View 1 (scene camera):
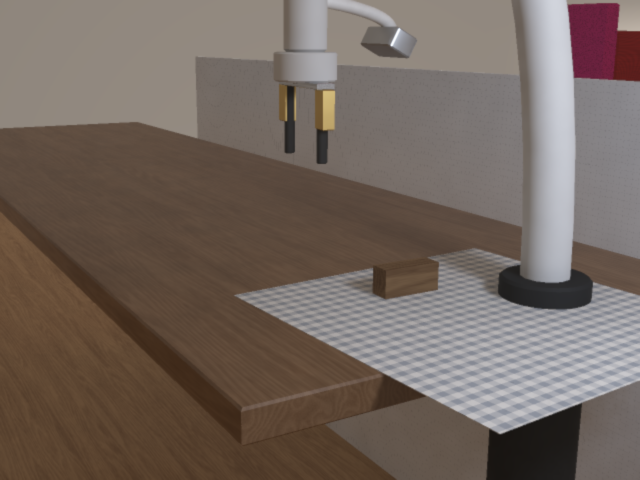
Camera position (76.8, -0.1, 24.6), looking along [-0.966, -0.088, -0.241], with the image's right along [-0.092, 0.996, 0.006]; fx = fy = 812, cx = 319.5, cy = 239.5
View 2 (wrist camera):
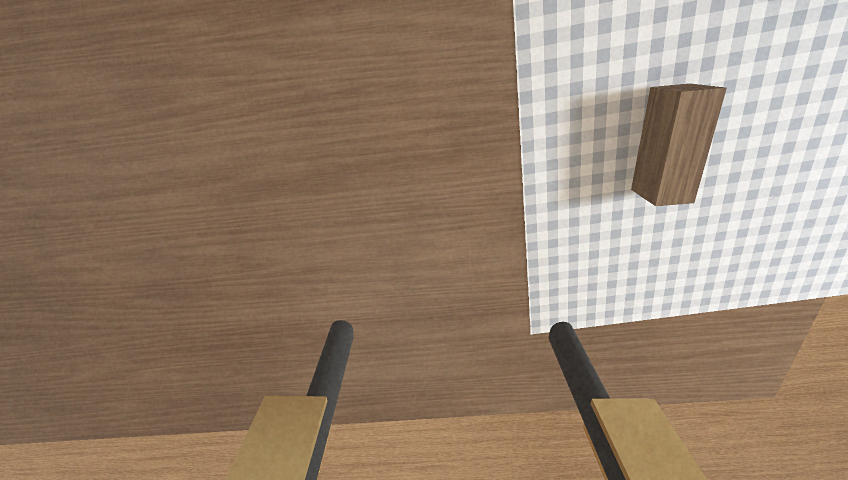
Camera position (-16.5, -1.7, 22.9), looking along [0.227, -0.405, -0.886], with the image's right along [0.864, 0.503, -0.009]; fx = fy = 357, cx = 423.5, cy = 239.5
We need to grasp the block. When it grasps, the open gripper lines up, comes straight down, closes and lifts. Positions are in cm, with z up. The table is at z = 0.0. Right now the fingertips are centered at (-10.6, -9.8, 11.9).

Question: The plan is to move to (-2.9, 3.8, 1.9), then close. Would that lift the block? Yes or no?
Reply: Yes

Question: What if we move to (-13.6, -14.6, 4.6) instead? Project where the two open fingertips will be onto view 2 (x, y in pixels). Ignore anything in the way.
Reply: (297, 282) and (423, 282)

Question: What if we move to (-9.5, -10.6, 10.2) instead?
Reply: (375, 325) and (545, 326)
